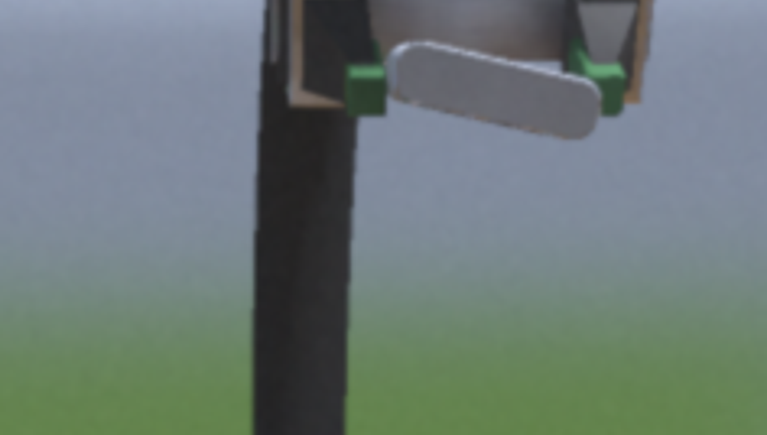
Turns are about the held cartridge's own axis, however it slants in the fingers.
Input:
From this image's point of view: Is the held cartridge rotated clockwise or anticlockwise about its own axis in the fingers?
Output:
clockwise

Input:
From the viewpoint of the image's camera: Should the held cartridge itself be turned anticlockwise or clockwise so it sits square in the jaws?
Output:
anticlockwise

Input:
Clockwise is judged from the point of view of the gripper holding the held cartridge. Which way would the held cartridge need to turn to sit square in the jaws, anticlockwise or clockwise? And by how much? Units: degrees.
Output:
clockwise, 13°

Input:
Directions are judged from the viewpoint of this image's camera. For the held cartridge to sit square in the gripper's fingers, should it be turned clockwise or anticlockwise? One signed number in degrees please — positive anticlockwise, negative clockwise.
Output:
13
